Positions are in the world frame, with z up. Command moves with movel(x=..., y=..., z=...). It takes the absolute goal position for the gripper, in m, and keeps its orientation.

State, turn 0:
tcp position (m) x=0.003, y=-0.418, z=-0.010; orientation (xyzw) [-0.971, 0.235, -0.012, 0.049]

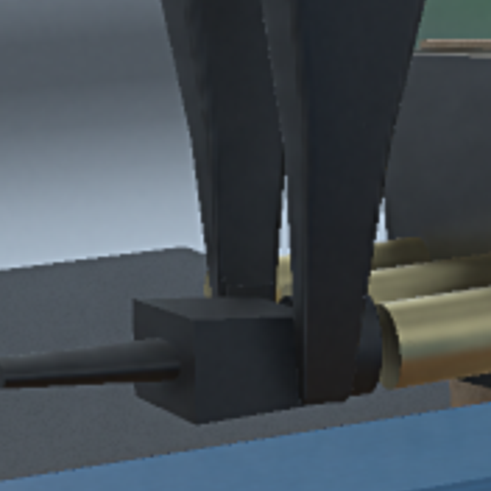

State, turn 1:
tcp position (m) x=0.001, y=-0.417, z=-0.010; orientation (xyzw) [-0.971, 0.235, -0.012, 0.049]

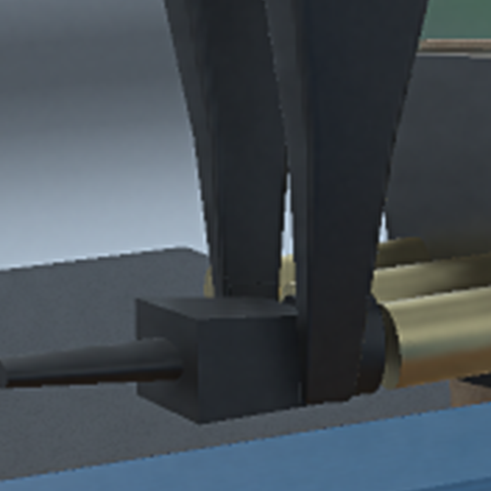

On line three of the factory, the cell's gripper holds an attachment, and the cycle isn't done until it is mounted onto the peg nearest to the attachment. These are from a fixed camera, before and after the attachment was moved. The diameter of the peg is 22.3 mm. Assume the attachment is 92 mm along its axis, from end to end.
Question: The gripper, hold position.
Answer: movel(x=0.001, y=-0.417, z=-0.010)
